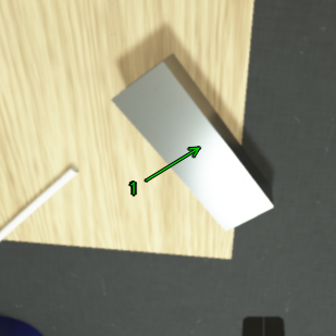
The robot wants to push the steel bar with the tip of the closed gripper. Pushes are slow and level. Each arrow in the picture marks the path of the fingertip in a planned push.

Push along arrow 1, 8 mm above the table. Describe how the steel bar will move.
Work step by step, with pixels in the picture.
The push goes from (146, 180) to (198, 148).
In the picture, it goes mostly right.
The center of mass is at (201, 149). Projected to the push's height, it's at (202, 145).
The push's line passes through the center of mass.
Pushing right, through the center of mass, slides it with almost no turn.
Answer: It slides along with almost no turn.
